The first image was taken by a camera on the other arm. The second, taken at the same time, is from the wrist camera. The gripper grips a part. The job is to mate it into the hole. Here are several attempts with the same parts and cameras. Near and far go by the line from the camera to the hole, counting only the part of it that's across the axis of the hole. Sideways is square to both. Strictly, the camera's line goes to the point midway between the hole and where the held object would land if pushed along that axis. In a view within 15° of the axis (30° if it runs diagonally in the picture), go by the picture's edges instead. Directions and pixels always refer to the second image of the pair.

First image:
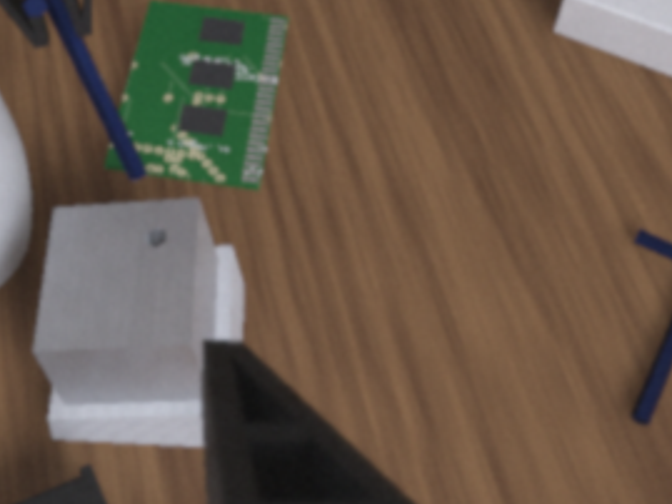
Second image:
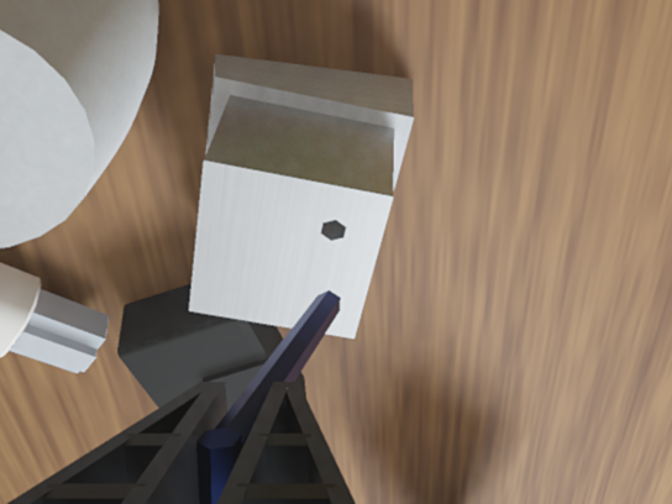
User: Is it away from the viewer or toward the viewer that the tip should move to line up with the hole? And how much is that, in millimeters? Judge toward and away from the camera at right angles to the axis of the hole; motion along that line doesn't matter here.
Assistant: 1 mm away
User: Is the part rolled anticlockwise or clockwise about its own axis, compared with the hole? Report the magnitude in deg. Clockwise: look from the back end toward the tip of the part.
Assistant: 13° anticlockwise
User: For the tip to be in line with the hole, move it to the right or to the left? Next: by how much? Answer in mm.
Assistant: 1 mm left
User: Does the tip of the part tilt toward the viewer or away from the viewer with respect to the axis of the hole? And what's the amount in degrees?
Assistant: 22° away
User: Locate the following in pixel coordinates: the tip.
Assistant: (329, 302)
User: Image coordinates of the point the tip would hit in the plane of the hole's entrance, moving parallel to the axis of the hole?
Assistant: (338, 224)
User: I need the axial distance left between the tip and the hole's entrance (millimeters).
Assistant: 17

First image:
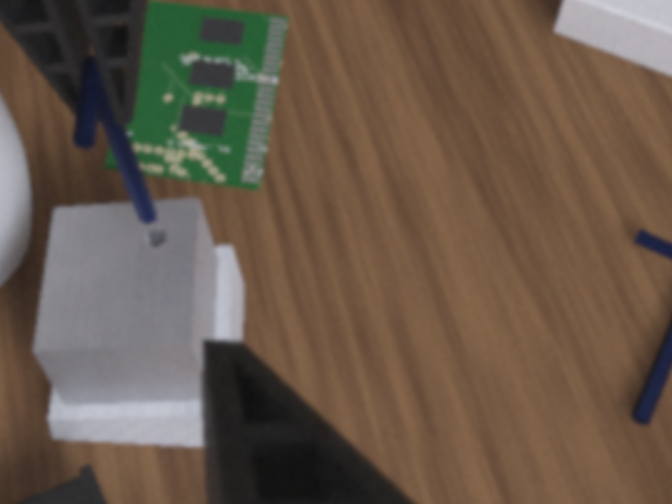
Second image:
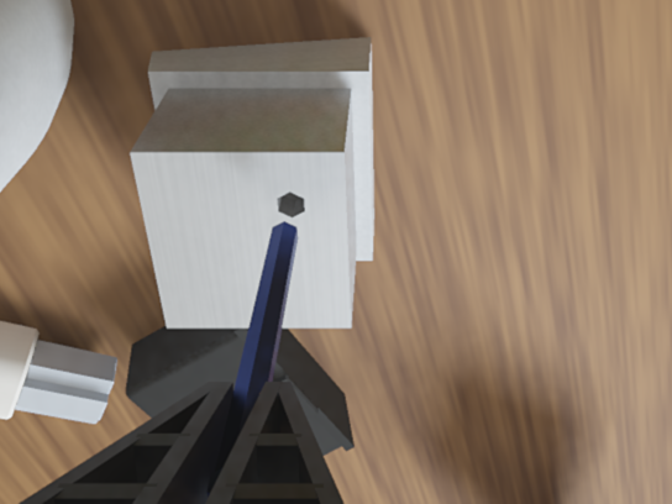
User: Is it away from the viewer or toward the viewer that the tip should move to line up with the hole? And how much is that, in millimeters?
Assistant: 0 mm
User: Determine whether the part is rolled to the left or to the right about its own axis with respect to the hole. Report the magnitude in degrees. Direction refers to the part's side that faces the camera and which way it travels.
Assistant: 0°
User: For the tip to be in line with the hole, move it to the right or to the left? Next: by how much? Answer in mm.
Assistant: 0 mm
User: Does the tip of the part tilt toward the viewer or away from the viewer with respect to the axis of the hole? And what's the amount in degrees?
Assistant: 0°
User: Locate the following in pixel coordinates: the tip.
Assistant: (285, 231)
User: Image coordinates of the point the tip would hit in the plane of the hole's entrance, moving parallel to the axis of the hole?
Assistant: (291, 205)
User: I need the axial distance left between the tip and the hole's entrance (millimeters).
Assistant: 6

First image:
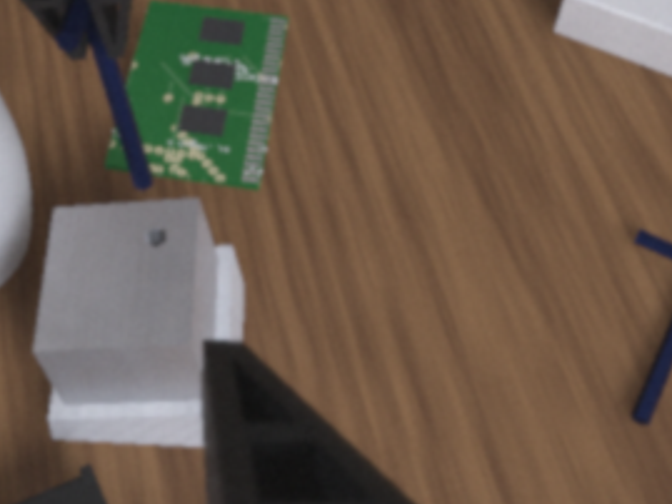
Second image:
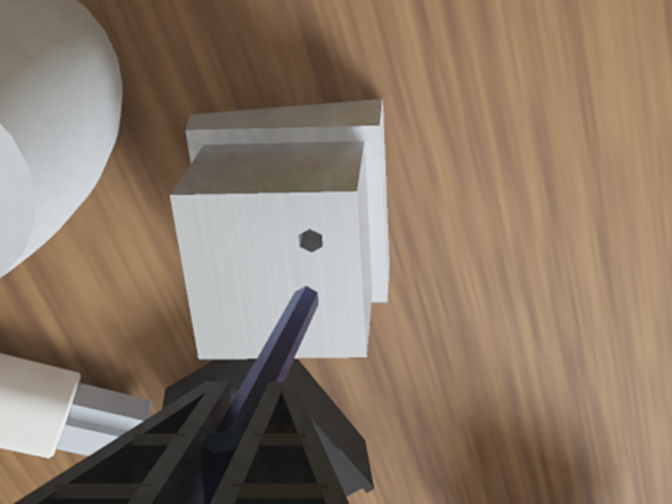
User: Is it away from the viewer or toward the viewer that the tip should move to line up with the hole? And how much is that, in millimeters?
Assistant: 0 mm
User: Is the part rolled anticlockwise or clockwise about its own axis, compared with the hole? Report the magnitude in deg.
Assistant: 2° clockwise
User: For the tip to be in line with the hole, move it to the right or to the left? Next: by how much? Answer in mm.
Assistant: 1 mm left
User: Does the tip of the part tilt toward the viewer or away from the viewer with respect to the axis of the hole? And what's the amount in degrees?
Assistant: 12° away
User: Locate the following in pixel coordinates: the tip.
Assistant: (306, 297)
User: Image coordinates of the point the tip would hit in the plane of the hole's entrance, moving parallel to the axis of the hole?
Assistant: (319, 240)
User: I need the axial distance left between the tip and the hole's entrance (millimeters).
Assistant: 16

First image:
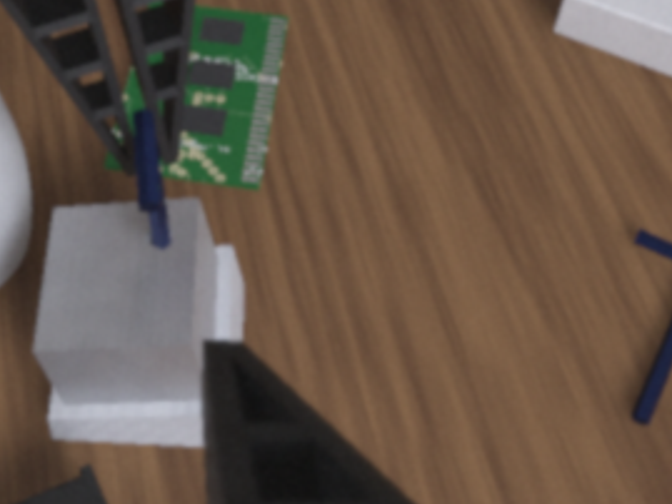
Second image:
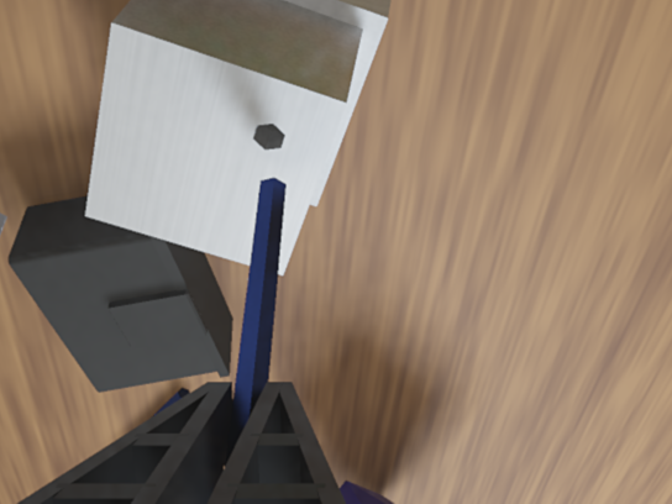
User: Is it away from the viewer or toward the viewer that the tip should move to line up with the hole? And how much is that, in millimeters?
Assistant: 4 mm toward
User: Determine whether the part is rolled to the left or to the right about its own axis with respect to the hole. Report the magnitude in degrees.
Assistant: 6° left
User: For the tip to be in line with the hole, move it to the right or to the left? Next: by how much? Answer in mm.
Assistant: 2 mm left
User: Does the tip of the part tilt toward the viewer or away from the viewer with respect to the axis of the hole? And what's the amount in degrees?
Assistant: 8° toward
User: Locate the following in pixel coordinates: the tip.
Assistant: (272, 185)
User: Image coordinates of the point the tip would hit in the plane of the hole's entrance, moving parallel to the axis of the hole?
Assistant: (279, 166)
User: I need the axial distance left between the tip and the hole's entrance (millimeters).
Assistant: 4
